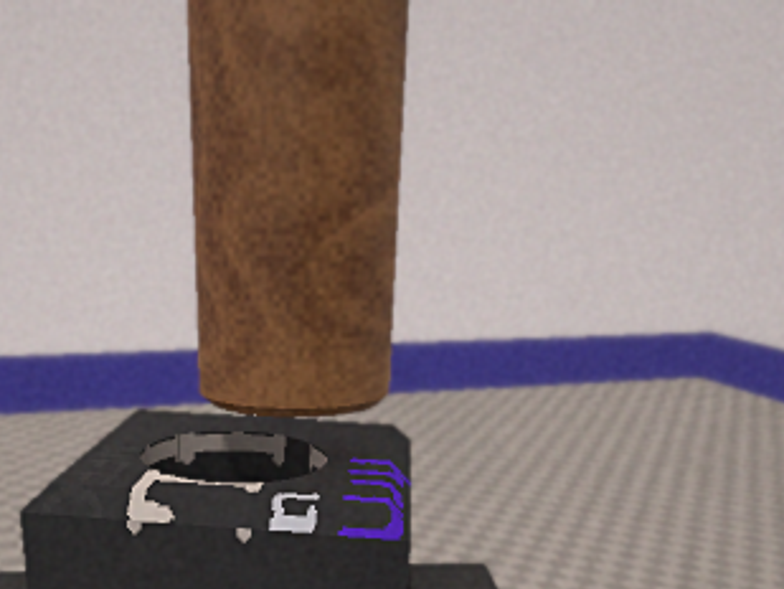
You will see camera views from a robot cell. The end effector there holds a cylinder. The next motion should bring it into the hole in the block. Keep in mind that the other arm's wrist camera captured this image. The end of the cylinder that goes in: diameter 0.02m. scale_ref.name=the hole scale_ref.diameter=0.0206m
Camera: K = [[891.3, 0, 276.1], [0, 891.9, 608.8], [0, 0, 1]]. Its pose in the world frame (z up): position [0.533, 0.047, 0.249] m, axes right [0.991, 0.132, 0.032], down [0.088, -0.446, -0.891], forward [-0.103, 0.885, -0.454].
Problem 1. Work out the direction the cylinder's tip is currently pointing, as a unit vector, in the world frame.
[0.04, -0.05, -1.00]
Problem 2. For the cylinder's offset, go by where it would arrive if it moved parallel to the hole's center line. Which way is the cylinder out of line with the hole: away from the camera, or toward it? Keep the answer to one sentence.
It is out of line toward the camera.
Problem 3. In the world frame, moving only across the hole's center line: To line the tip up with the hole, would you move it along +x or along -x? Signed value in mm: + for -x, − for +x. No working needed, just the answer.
6.6
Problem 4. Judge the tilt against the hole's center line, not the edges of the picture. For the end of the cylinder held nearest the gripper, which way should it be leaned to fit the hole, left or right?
right
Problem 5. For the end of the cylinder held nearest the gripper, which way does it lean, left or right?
left
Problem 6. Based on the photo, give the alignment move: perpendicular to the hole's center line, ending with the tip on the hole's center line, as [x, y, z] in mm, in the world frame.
[-6.6, 1.2, -0.1]
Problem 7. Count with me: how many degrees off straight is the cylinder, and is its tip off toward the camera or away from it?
2 degrees, toward the camera.
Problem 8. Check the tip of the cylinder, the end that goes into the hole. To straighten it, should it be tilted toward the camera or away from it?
Away from it
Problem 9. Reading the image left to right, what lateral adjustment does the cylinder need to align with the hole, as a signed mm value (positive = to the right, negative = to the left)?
-6.4 mm
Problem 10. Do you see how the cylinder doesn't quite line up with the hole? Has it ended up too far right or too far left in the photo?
It's ended up too far right.
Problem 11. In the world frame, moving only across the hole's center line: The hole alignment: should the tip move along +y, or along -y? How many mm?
+y, 1.2 mm
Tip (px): (294, 400)
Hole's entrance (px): (234, 454)
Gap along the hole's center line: 6.7 mm
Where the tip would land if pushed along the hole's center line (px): (291, 461)
